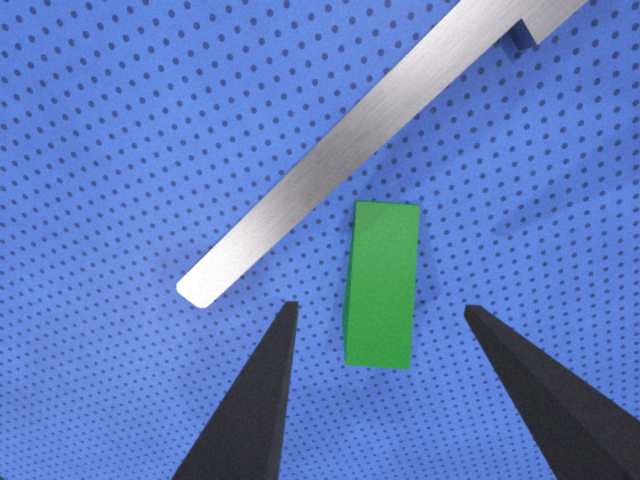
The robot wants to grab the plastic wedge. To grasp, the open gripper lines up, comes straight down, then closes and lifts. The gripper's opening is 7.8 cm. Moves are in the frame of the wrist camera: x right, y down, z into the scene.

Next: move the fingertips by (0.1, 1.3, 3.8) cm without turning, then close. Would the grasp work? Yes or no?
Yes
